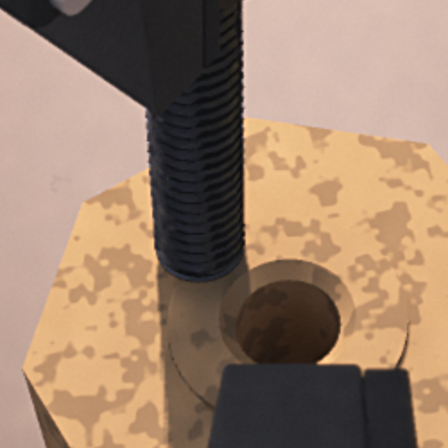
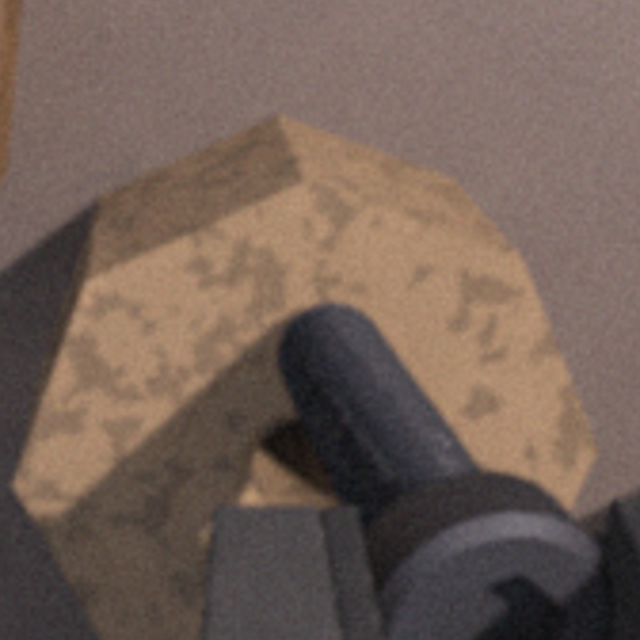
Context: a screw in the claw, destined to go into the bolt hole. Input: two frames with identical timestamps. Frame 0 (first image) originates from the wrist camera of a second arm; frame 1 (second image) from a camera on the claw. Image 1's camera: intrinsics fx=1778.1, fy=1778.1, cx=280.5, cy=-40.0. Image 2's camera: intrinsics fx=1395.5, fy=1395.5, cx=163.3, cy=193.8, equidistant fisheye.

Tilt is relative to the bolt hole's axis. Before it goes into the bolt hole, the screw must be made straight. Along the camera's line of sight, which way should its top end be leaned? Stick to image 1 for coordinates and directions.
Toward the camera
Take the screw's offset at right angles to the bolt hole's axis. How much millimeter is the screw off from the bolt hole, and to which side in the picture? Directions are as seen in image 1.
9.9 mm to the left
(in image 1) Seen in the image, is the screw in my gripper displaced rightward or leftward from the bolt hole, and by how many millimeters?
Leftward, 9.9 mm
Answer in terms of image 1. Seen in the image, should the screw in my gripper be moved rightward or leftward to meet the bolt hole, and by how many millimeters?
Rightward, 9.9 mm
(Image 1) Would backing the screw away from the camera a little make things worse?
Yes
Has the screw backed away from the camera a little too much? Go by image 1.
Yes
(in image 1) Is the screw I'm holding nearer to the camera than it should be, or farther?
It's farther than it should be.
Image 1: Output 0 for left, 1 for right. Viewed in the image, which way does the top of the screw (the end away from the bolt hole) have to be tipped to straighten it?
0
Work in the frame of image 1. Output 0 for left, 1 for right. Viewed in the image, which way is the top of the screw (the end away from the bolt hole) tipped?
1
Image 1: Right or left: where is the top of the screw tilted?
right
